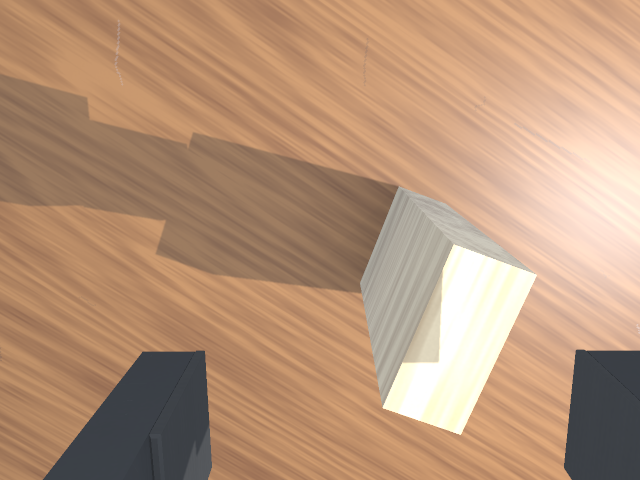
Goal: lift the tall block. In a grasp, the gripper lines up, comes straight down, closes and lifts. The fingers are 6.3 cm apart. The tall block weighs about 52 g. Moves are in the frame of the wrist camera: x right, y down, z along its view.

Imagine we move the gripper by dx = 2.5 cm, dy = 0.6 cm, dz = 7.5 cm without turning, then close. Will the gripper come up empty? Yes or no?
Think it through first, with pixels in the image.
Open fingertips: (336, 353) and (538, 353)
Their height above the table: 5.8 cm
Way in: clear.
The fingers overlap it by 4.1 cm from their tips.
Width at the pads: 2.3 cm
Once gripped, the pads press on it head-on.
Weight: about 52 g
Center of mass: (422, 280), 1.8 cm horizontally from the middle of where it's gripped
The pads can hold that.
Answer: No

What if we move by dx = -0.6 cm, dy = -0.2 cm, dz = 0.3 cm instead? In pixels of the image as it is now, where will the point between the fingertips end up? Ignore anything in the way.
(353, 392)

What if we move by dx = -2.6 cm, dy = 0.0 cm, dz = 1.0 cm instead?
(247, 393)

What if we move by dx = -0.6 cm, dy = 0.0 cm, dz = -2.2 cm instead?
(362, 459)

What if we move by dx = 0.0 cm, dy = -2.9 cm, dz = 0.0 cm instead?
(387, 244)

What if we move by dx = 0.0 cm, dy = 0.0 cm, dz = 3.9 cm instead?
(368, 361)

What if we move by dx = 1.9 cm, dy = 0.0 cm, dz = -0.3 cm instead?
(503, 415)

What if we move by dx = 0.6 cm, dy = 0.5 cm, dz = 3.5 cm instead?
(394, 384)
